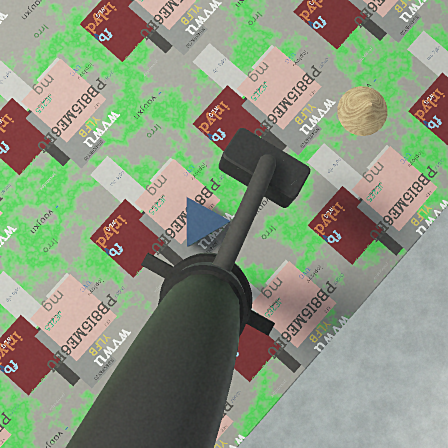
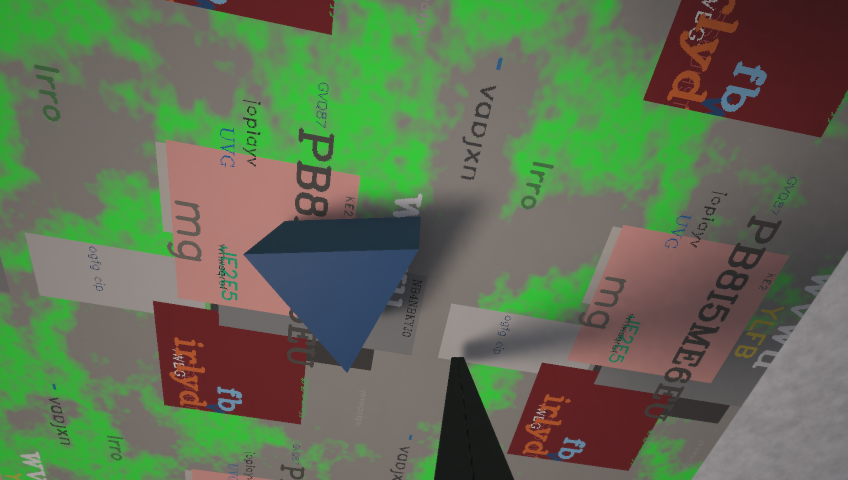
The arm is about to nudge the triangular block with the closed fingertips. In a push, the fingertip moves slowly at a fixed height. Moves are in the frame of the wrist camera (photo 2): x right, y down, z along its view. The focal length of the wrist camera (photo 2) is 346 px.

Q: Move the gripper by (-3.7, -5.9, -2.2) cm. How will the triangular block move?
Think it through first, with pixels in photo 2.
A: The push goes from (457, 364) to (365, 230).
In photo 2, it goes mostly up.
The center of mass is at (347, 273). Projected to the push's height, it's at (353, 261).
The push's line passes right of the center of mass.
Pushing up, right of the center of mass, turns it counterclockwise.
Answer: It slides, and turns counterclockwise by about 35° (seen from above).

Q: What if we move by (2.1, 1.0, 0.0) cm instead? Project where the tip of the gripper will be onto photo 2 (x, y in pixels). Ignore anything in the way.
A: (503, 387)

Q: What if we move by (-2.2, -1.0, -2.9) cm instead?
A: (403, 364)
